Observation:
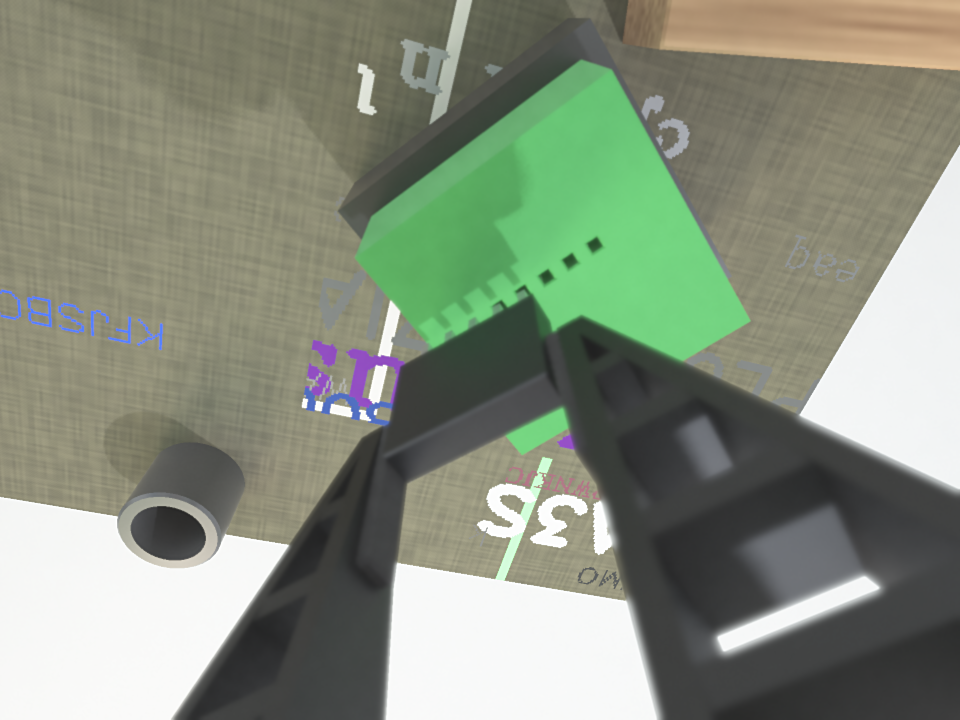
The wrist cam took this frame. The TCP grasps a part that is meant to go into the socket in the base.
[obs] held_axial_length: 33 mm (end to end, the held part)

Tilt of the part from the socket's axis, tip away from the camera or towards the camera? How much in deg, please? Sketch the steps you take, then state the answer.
If it were straight, the part would be seen about 25° from end-on
It's seen about 27° from end-on
Its rear end leans 27 - 25 = 2° away from the camera, so its tip points towards the camera
Final answer: 2° towards
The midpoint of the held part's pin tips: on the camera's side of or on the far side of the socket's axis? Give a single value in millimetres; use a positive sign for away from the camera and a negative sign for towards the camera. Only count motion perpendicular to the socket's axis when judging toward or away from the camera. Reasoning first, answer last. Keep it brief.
Tip at (474, 321), socket at (546, 277)
Gap along the axis ≈ 2.3 mm
Pushed straight in, it lands at (473, 316)
Its miss has a component of 23.4 px away from the camera
Scale that way ≈ 5.06 px/mm
Offset = 23.4 / 5.06 = 4.6 mm
Final answer: 4.6
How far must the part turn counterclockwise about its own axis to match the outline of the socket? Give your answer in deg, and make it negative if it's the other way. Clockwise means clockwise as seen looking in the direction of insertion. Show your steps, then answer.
Across its tip, its midline runs from (424, 349) to (526, 292)
Matched to the socket, that would run from (426, 351) to (524, 290)
So it's rolled about 3° clockwise
Final answer: 3
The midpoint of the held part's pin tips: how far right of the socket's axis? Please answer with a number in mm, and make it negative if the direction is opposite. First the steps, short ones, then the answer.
Tip at (474, 321), socket at (546, 277)
Gap along the axis ≈ 2.3 mm
Pushed straight in, it lands at (473, 316)
Its miss has a component of 79.3 px left
Scale that way ≈ 5.49 px/mm
Offset = 79.3 / 5.49 = 14.4 mm
Final answer: -14.4
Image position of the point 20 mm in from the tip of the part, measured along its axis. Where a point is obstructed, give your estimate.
(473, 381)
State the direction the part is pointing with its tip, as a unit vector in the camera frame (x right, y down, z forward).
[0.00, -0.51, 0.86]
